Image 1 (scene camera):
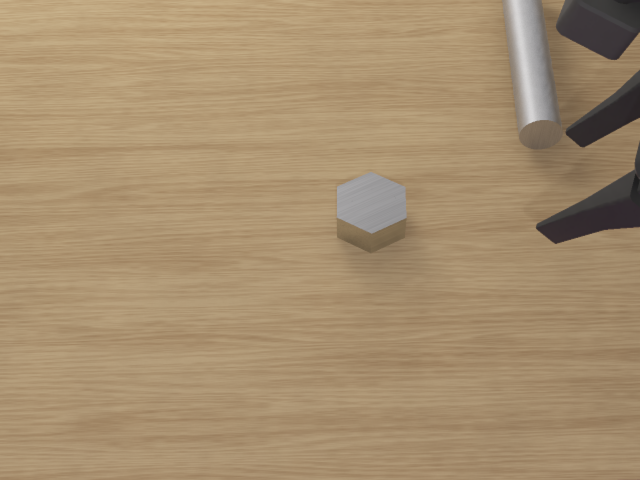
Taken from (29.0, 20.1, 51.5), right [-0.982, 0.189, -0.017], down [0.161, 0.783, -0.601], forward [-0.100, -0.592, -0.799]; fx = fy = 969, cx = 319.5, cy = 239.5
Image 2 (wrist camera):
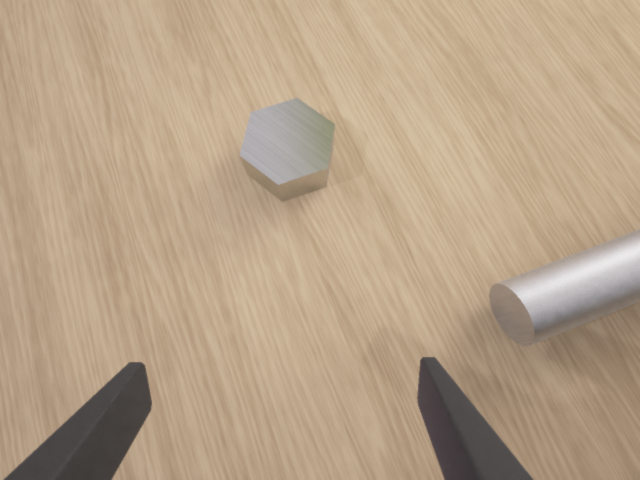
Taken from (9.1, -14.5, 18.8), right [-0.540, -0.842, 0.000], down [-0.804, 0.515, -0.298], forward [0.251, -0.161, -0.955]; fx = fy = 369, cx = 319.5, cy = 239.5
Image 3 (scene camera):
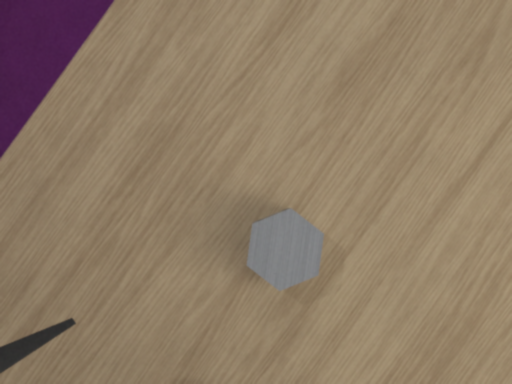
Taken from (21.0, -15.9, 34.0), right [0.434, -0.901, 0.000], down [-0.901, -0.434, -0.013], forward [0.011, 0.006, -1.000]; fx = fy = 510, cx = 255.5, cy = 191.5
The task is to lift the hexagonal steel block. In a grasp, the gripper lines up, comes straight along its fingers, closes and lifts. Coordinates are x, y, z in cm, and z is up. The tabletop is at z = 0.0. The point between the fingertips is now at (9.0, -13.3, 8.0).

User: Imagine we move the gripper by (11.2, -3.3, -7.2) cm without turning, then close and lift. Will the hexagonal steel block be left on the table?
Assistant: Yes

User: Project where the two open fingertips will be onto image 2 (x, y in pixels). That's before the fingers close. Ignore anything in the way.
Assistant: (175, 156) and (309, 154)

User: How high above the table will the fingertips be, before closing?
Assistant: 0.7 cm
